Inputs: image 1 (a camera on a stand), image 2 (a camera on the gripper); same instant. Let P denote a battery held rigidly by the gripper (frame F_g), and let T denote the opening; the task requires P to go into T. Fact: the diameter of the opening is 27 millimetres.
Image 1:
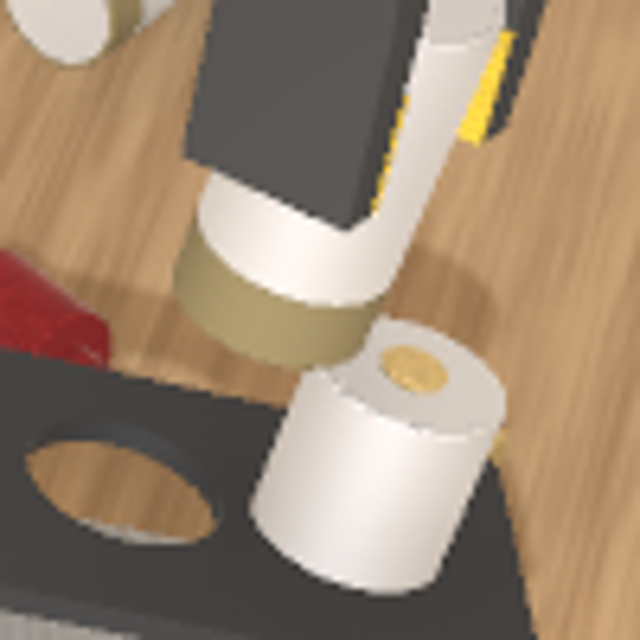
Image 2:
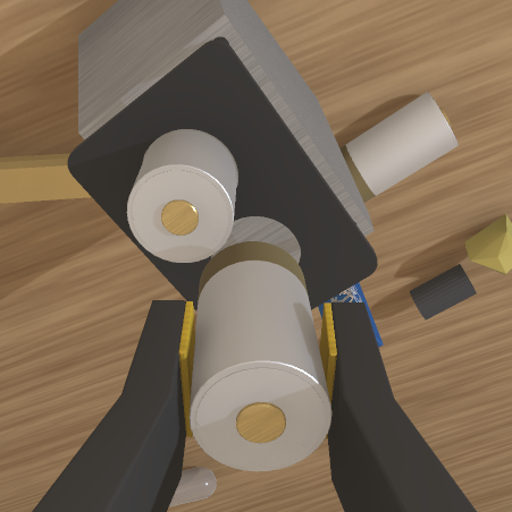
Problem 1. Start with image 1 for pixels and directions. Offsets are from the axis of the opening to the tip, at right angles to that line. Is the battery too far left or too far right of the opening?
right
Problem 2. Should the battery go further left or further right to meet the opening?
left
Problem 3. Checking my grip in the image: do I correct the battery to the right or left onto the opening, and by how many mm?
Left, 9 mm
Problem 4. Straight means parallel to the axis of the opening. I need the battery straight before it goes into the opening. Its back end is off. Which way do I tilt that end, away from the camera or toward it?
Away from the camera.
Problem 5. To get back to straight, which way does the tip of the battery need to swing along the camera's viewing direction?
Toward the camera
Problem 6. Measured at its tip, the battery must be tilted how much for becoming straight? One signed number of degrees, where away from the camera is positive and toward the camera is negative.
-3°
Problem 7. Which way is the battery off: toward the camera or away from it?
Toward the camera, 3 mm.
